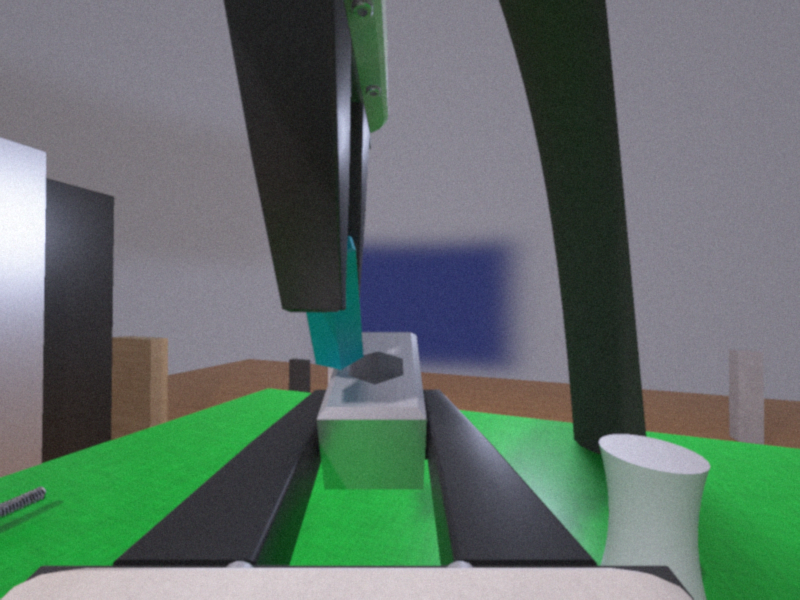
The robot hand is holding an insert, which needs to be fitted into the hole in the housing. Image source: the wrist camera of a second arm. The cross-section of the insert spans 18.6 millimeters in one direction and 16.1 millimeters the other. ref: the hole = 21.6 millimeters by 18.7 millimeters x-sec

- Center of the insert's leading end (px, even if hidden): (339, 352)
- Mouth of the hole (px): (376, 366)
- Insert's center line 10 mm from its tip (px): (336, 330)
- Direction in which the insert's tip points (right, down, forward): [0.00, 0.84, 0.55]
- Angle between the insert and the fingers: 29 degrees
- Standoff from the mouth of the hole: 4.8 mm
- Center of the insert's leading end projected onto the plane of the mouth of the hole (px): (339, 364)
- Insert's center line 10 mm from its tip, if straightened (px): (337, 326)
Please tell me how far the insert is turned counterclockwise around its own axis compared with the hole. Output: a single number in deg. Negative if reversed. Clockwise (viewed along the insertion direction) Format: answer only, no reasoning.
13
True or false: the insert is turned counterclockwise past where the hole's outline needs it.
True
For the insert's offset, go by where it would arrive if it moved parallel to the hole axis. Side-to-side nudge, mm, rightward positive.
12.7 mm
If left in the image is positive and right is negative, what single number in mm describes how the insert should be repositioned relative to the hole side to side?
-12.7 mm
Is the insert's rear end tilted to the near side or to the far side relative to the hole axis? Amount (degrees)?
12 degrees to the near side
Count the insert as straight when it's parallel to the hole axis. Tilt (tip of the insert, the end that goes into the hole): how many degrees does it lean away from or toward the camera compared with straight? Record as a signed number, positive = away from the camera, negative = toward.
12°
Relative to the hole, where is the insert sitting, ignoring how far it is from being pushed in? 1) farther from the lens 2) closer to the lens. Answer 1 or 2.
1
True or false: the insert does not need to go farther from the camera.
True
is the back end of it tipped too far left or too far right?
left
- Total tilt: 12 degrees
